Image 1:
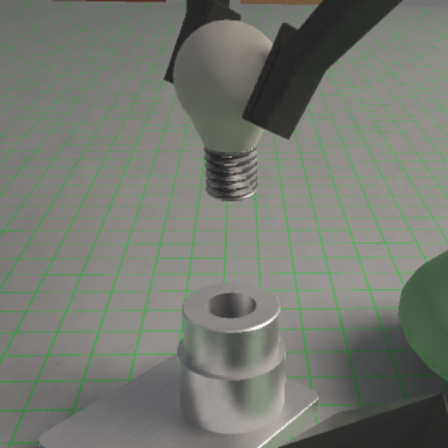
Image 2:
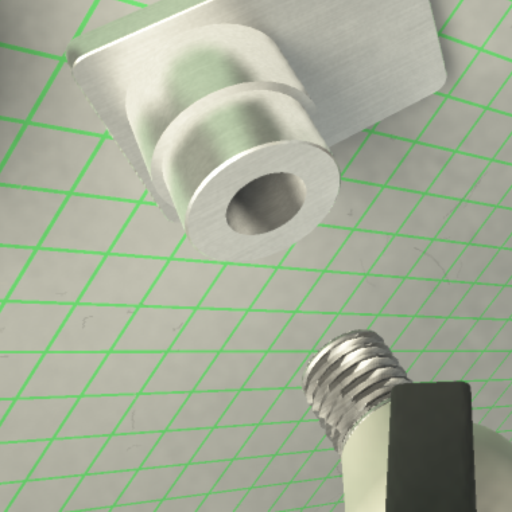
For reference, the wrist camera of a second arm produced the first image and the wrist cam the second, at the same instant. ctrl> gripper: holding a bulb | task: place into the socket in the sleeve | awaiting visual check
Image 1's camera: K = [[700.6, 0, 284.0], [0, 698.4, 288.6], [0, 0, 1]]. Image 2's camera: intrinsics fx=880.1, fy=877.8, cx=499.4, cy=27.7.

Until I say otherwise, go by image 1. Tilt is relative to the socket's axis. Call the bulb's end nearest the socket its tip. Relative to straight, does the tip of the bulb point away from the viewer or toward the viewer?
away

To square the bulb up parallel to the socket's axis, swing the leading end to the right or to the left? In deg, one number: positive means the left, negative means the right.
1

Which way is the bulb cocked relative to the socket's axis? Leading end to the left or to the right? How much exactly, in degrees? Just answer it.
1 degree right

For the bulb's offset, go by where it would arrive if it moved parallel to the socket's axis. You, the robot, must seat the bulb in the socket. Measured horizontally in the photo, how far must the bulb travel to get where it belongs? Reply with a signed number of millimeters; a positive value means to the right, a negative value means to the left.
-0.7 mm

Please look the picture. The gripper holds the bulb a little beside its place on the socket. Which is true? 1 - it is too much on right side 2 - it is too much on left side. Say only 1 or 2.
1
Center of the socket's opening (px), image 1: (231, 305)
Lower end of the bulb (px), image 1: (231, 190)
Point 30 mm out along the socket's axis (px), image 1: (229, 209)
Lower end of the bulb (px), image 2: (341, 362)
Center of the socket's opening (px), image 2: (267, 204)
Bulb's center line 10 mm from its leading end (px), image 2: (373, 412)
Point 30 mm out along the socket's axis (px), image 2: (332, 334)
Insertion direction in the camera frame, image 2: [-0.51, -0.54, 0.66]
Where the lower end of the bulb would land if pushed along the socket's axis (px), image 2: (263, 205)
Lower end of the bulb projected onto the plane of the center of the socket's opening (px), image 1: (233, 304)

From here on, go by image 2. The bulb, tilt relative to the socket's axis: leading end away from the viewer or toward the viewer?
Away
